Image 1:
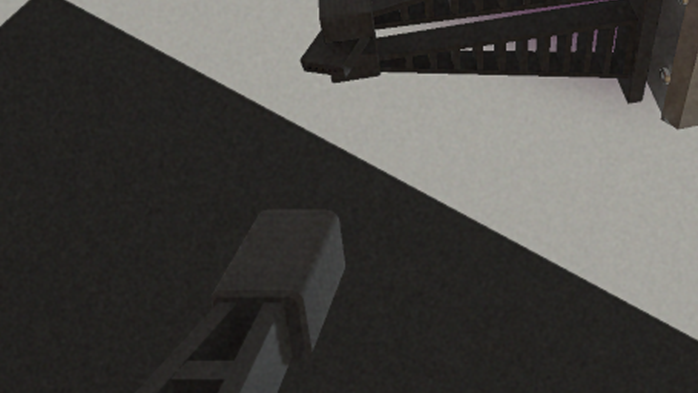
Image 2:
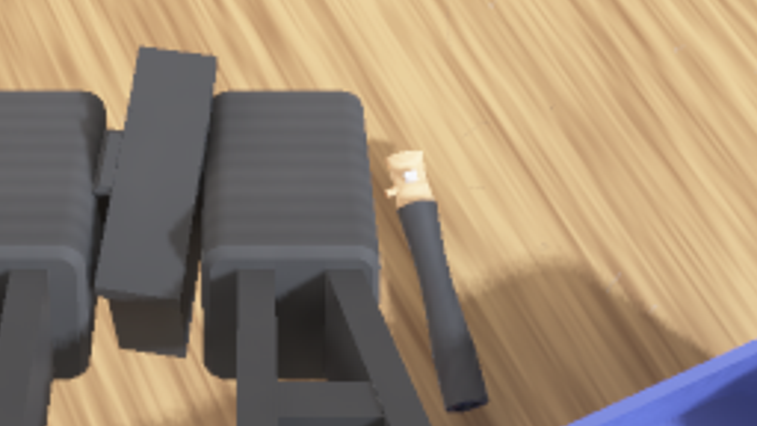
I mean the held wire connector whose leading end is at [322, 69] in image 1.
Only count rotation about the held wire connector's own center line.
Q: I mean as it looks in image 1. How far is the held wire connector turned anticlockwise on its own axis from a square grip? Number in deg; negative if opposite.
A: 8
